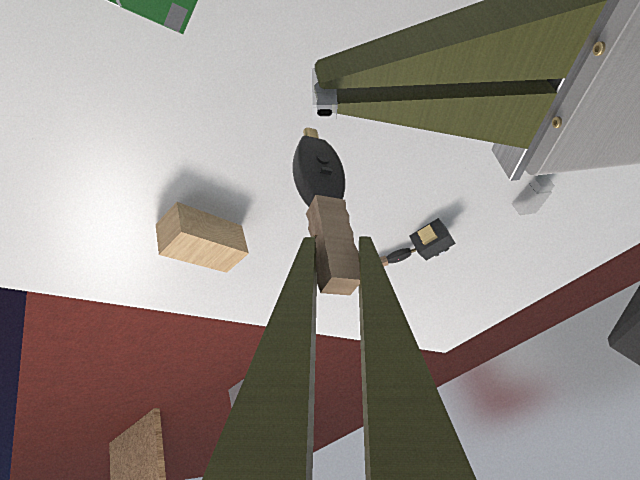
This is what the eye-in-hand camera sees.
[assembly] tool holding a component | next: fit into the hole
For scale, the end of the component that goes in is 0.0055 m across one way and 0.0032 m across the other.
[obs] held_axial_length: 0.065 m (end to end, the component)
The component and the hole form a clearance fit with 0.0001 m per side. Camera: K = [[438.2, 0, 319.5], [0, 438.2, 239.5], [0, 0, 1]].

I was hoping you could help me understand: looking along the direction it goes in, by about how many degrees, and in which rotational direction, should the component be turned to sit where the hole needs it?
20° counterclockwise

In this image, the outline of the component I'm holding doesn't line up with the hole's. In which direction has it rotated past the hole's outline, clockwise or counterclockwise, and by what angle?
Clockwise, 20°.

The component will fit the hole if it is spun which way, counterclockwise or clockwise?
counterclockwise

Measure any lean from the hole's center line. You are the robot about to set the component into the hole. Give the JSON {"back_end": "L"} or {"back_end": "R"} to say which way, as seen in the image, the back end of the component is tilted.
{"back_end": "R"}

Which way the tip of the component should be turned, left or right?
It should be turned to the right.

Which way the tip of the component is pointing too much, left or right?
It points too much to the left.

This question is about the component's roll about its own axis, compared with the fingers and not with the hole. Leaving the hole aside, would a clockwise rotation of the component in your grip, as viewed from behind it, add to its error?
Yes

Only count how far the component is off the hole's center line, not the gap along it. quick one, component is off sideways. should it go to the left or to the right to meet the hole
to the right

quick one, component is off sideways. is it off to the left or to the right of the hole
to the left
